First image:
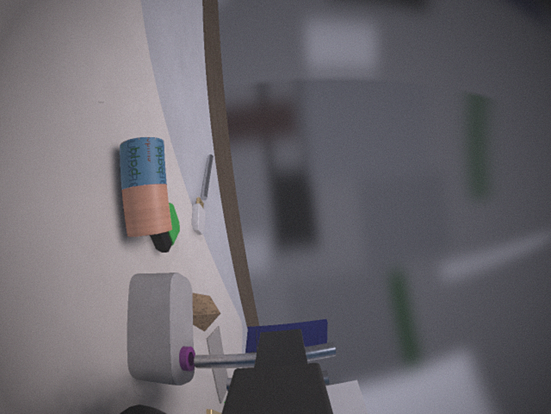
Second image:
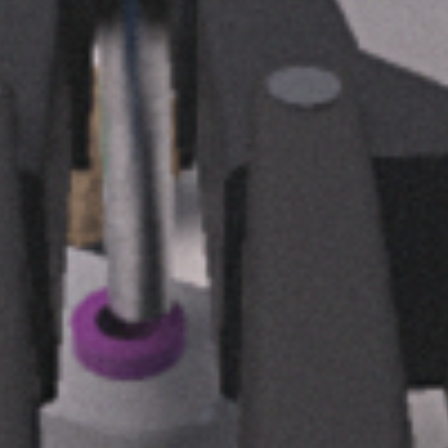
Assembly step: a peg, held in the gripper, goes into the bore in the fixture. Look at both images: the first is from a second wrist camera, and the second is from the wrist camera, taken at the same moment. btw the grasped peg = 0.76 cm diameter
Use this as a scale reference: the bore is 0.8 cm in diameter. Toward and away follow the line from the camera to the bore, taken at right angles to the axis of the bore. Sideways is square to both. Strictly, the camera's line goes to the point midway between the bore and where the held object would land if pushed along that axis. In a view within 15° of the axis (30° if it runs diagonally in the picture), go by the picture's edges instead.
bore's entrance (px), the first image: [191, 358]
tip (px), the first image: [196, 361]
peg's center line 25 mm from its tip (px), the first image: [243, 360]
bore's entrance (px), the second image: [128, 319]
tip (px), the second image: [141, 301]
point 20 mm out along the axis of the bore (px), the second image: [124, 184]
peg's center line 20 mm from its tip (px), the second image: [136, 159]
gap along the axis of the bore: 3 mm
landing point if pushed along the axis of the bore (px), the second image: [141, 319]
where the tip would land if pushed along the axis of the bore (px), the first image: [191, 361]
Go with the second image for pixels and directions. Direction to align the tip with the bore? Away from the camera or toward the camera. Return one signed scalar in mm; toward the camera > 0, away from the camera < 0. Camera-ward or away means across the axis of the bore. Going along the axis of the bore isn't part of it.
0
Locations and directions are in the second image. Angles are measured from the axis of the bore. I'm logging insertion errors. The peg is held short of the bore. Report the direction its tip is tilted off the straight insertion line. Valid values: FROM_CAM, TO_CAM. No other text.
TO_CAM
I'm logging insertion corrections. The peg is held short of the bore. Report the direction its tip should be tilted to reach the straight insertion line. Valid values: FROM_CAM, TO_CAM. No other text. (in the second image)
FROM_CAM
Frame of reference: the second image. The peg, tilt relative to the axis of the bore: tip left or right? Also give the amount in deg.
right, 1°
